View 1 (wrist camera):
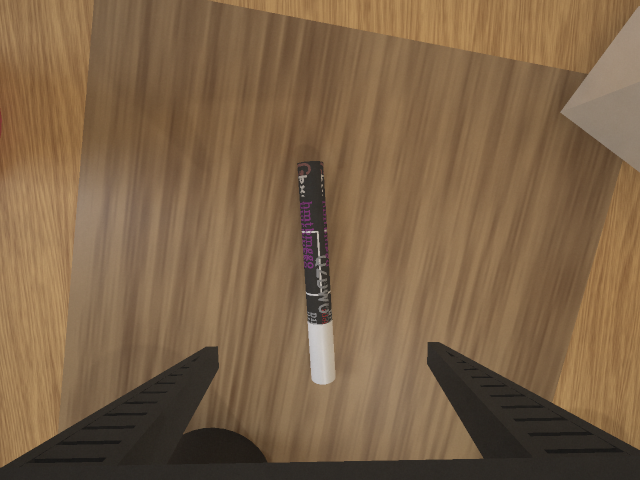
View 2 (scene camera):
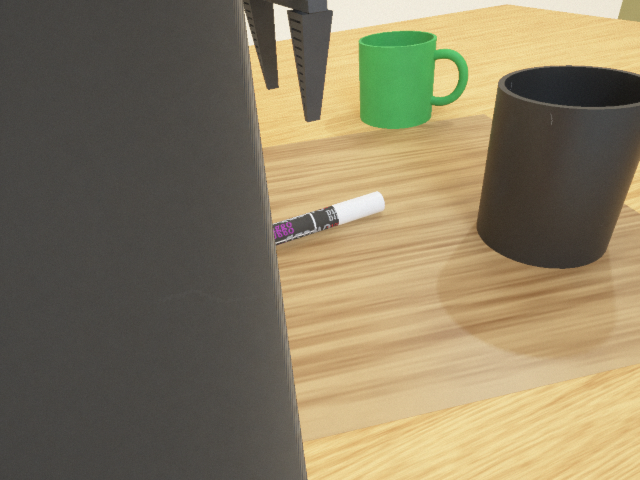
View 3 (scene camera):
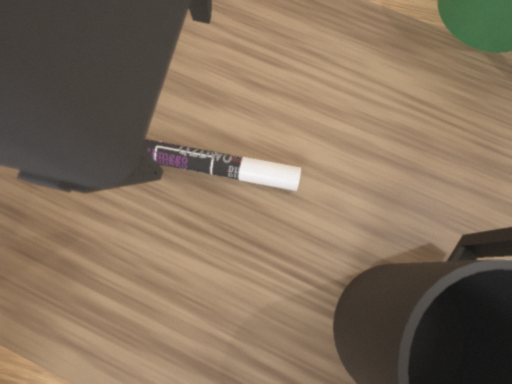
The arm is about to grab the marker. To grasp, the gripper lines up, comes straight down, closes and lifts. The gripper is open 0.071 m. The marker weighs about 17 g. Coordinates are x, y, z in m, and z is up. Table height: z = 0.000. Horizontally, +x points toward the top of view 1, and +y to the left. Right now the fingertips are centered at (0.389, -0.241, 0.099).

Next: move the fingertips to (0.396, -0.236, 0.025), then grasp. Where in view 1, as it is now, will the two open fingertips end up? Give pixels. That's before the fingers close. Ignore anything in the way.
(251, 280) and (373, 277)

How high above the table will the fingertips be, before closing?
0.025 m

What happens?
The fingers miss it, and close on air.
